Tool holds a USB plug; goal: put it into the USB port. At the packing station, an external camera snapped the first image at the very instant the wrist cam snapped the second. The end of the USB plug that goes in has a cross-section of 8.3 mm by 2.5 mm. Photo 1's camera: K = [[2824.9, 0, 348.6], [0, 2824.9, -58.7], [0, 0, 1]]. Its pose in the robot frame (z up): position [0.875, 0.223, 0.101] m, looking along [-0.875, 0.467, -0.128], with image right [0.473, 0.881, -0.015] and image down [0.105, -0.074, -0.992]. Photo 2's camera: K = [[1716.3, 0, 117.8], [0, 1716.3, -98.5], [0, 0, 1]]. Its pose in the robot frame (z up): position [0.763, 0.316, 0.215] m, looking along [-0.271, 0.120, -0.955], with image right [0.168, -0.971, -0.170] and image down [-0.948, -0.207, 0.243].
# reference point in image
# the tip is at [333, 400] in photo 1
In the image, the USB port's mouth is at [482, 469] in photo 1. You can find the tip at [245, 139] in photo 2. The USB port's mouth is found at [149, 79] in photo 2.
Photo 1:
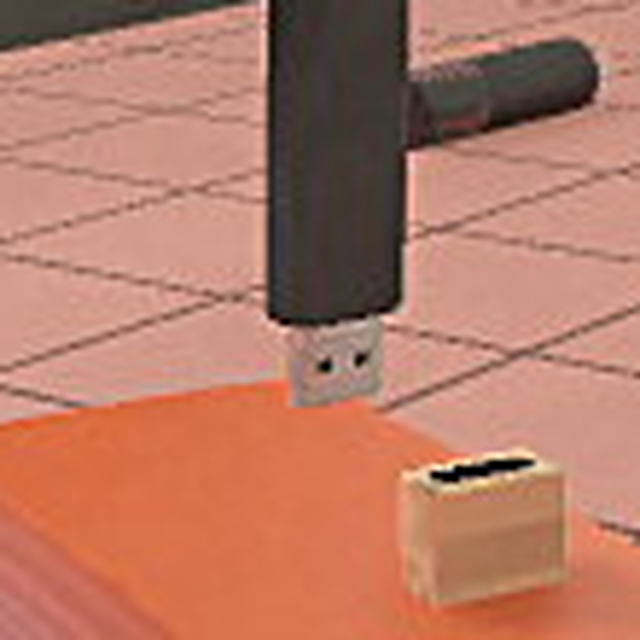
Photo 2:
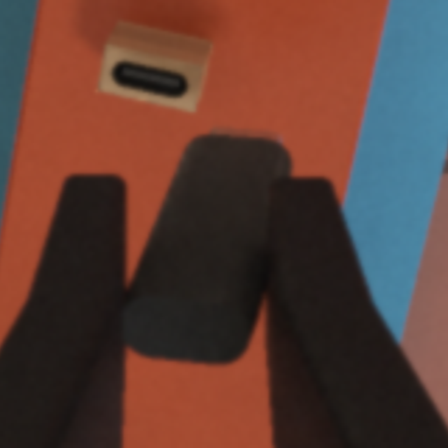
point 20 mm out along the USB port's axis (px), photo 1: [479, 218]
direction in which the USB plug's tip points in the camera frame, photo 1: [-0.02, 0.99, 0.16]
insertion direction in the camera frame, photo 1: [0.02, 0.99, 0.13]
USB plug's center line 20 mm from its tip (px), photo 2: [223, 206]
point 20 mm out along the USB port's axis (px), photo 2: [120, 145]
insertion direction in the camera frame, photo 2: [0.17, -0.24, 0.96]
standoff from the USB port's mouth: 7.0 mm
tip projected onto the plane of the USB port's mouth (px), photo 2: [251, 115]
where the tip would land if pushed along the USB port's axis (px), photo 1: [334, 489]
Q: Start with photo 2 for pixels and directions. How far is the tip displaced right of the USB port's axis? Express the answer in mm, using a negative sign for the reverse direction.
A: 12.3
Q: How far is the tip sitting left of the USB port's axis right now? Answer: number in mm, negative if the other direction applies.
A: -12.3
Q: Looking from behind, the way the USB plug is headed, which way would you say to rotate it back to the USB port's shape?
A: Clockwise.
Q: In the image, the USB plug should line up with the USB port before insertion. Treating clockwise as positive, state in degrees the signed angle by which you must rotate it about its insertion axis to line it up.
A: +9.1°
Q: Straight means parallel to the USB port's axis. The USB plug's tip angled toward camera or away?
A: away
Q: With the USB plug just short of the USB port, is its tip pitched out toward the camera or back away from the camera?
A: Back away from the camera
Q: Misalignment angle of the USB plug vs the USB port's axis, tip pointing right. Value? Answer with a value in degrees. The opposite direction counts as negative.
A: 1.1
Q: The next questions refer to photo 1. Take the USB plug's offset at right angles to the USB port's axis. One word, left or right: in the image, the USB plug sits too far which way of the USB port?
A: left
